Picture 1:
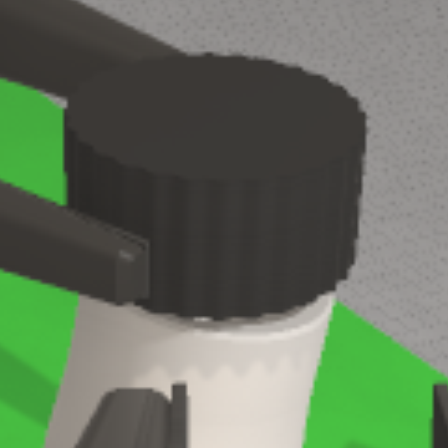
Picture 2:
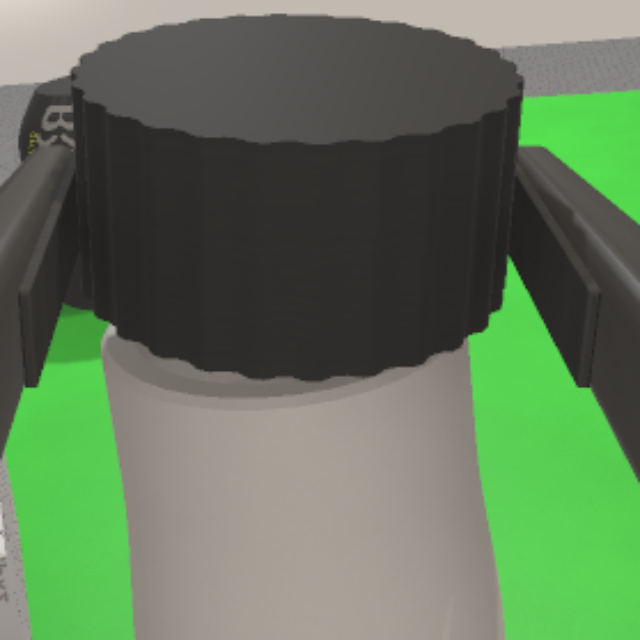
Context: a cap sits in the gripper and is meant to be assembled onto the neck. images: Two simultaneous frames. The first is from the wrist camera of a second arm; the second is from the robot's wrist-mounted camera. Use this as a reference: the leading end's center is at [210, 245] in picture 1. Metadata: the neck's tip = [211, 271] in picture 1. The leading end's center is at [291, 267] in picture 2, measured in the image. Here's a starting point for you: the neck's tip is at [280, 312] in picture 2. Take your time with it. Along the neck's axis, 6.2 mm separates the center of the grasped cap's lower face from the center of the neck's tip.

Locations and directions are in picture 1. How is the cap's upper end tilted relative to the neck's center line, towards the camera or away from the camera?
towards

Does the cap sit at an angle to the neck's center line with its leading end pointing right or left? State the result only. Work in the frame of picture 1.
right

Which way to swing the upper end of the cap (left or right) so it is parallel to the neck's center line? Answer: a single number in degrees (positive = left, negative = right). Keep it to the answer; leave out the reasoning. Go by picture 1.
-8

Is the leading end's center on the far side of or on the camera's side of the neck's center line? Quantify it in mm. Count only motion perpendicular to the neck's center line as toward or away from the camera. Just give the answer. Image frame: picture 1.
camera's side, 1.8 mm

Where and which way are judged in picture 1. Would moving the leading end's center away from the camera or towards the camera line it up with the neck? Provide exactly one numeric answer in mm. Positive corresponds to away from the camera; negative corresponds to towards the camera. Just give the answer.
1.8
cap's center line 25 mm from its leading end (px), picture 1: [215, 124]
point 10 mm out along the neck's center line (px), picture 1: [221, 225]
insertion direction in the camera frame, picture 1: [-0.19, 0.85, 0.50]
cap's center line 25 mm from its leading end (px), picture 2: [294, 84]
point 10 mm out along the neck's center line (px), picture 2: [272, 242]
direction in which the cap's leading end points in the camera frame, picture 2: [0.00, 0.94, 0.34]
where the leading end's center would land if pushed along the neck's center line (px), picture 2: [296, 311]
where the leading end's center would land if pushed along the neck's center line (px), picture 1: [204, 274]

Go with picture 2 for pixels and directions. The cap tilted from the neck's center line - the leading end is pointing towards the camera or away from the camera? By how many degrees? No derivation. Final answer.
away, 6°

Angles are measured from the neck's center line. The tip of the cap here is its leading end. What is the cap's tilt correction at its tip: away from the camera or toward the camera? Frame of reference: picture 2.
The tip needs 6° toward the camera.
